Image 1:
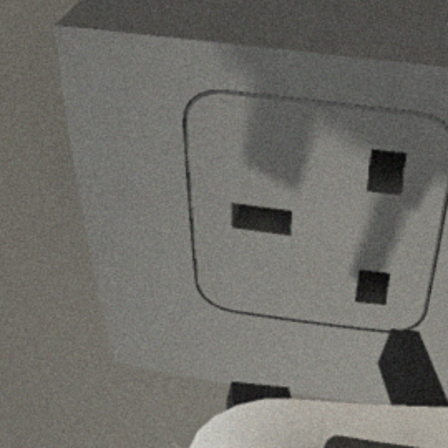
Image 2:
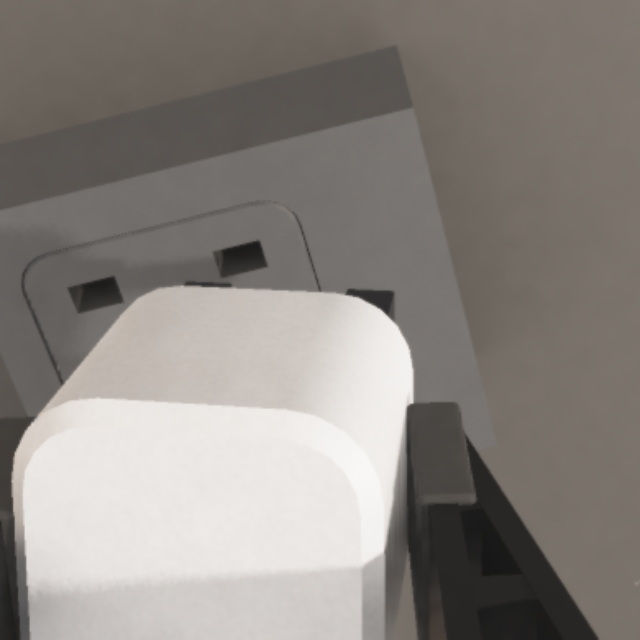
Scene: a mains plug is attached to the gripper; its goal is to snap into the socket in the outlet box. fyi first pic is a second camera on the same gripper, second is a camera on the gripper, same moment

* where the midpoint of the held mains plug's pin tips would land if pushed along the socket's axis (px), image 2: (288, 287)
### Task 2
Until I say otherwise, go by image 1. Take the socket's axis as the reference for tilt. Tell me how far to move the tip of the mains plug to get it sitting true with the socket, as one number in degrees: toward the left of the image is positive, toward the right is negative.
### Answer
-15°
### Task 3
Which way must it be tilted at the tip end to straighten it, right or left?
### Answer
right
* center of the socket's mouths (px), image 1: (312, 226)
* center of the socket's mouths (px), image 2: (186, 328)
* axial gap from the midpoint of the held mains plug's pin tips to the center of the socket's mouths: 17.9 mm
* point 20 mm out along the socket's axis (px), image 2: (178, 420)
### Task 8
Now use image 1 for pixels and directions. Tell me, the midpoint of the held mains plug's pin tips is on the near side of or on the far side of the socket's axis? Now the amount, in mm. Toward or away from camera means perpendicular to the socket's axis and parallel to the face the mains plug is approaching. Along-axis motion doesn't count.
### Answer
16.1 mm to the far side
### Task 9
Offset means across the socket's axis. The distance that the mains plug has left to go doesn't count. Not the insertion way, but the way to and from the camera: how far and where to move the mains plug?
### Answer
16.1 mm closer to the camera
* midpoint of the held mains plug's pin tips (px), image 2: (291, 365)
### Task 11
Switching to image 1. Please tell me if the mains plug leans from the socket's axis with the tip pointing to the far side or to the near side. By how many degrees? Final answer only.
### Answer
11 degrees to the far side
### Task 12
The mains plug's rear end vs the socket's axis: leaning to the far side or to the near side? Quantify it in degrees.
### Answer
11 degrees to the near side
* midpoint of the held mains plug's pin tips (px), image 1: (309, 396)
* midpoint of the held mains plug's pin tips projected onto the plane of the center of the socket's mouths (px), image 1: (325, 306)
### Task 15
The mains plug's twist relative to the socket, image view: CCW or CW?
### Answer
CW
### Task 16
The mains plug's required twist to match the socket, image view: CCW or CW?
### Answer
CCW
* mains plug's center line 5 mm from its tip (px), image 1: (315, 422)
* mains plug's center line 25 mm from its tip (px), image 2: (250, 460)
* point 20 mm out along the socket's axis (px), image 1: (289, 329)
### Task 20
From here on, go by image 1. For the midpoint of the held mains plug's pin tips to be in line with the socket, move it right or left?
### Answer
left
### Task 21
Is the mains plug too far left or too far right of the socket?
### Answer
right
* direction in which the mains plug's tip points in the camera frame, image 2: [0.14, -0.15, 0.98]
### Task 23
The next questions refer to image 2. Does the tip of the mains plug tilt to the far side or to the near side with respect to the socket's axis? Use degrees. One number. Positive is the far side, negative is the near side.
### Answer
+13
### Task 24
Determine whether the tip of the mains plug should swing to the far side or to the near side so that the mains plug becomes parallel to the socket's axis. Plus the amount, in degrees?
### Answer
13 degrees to the near side
